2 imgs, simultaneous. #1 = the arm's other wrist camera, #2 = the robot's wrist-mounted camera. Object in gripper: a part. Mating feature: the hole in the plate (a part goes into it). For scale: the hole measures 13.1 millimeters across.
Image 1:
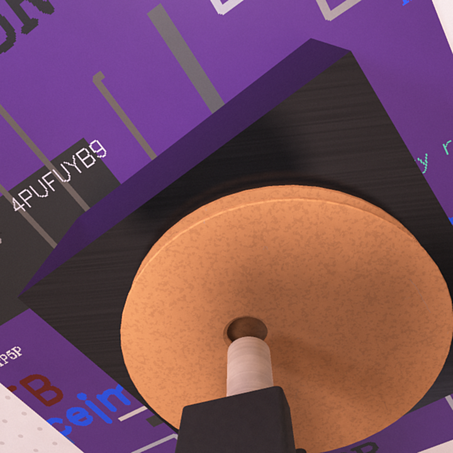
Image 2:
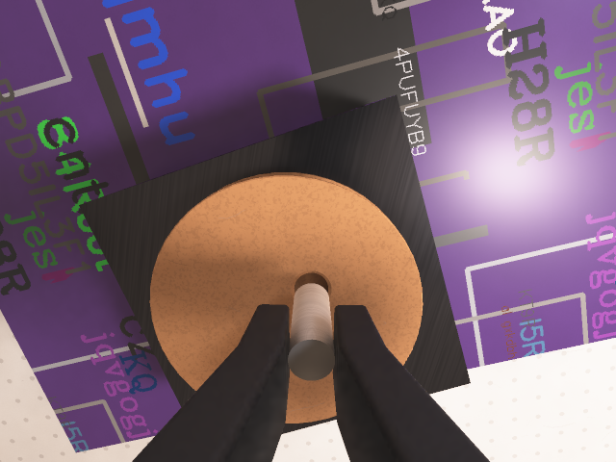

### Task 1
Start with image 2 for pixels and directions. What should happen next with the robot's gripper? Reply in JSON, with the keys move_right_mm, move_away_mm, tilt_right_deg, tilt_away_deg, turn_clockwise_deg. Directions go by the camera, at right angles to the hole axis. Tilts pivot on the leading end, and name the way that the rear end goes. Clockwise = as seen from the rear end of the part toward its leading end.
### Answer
{"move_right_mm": 0.0, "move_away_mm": -0.2, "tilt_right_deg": 0, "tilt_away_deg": 0, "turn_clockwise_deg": 0}
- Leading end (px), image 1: (248, 353)
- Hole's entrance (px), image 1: (247, 335)
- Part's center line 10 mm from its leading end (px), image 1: (249, 378)
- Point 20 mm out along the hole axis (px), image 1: (249, 384)
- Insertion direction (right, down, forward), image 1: [0.01, -0.45, 0.89]
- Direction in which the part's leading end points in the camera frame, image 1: [0.02, -0.45, 0.89]
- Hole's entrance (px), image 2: (311, 289)
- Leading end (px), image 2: (311, 299)
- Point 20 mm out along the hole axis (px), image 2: (311, 315)
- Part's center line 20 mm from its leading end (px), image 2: (311, 327)
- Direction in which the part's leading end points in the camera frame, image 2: [0.01, -0.27, 0.96]
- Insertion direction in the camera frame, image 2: [0.01, -0.27, 0.96]
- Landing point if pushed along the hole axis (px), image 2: (311, 290)
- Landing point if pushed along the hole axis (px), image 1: (247, 334)
